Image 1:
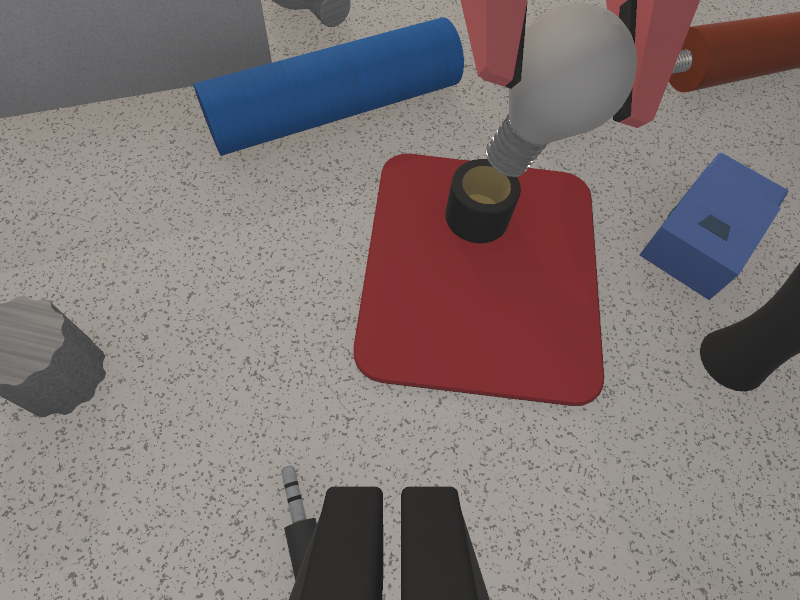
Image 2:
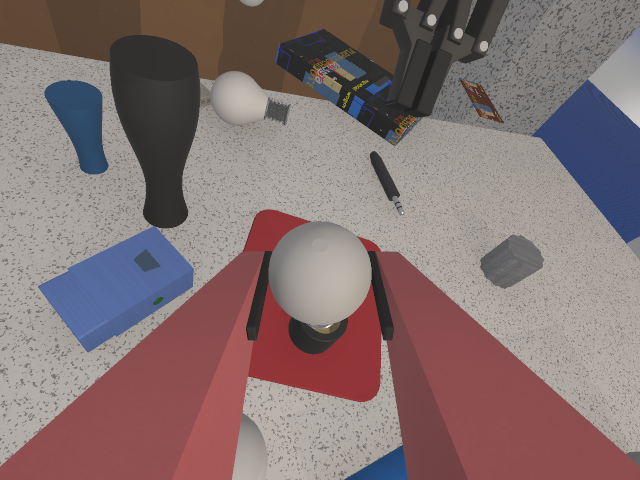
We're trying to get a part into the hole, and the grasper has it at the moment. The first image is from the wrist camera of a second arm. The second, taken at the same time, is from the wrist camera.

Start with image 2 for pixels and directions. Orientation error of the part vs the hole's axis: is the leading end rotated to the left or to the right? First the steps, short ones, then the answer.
Leading end at x=319, y=312
30 mm back along its center line: x=319, y=275
If it were straight, that would be at x=350, y=274
The difference has a component of 29.1 px to the left
At about 3.12 px/mm, that's 29.1 / 3.12 = 9.3 mm
Its back end leans asin(9.3 / 30) = 18° that way, so its leading end points to the right
So: Right
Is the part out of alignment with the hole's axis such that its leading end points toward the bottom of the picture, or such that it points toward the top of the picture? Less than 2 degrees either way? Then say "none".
Up
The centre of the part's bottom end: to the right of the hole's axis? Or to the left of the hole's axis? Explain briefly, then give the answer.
Leading end at x=319, y=312, hole at x=323, y=315
Gap along the axis ≈ 8.1 mm
Pushed straight in, it lands at x=313, y=320
Its miss has a component of 10.2 px to the left
Scale that way ≈ 2.41 px/mm
Offset = 10.2 / 2.41 = 4.2 mm
So: Left
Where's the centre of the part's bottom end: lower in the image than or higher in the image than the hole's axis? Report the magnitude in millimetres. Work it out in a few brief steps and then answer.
Leading end at x=319, y=312, hole at x=323, y=315
Gap along the axis ≈ 8.1 mm
Pushed straight in, it lands at x=313, y=320
Its miss has a component of 6.2 px toward the bottom of the picture
Scale that way ≈ 2.37 px/mm
Offset = 6.2 / 2.37 = 2.6 mm
So: Lower, 2.6 mm
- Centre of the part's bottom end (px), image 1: x=505, y=159
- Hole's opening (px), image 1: x=486, y=184
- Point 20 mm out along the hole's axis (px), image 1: x=500, y=136
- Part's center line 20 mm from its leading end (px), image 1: x=543, y=108
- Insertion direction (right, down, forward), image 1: [-0.05, 0.47, 0.88]
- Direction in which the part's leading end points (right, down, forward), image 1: [-0.36, 0.48, 0.80]
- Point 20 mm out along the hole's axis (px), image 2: x=341, y=293
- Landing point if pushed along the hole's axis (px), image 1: x=499, y=178
